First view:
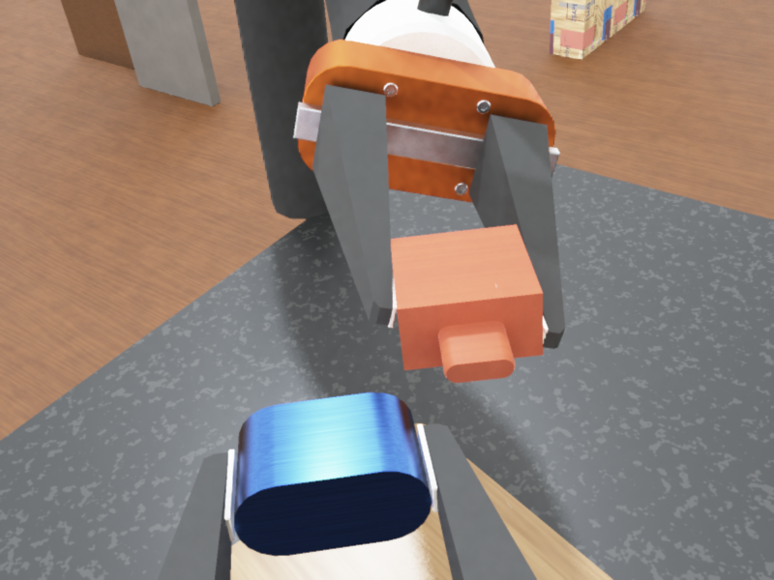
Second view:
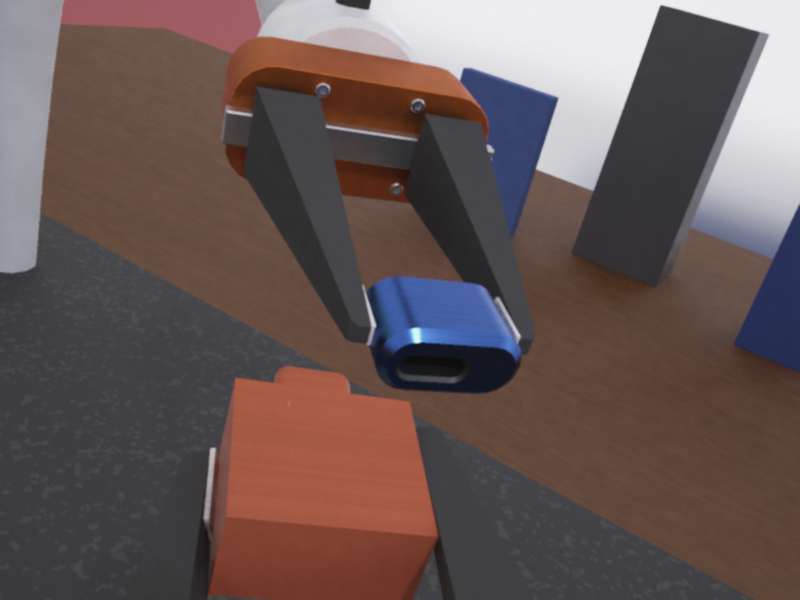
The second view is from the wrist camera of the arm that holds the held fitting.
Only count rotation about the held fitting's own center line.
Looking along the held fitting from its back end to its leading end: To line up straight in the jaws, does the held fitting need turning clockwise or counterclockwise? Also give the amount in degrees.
counterclockwise, 17.5°
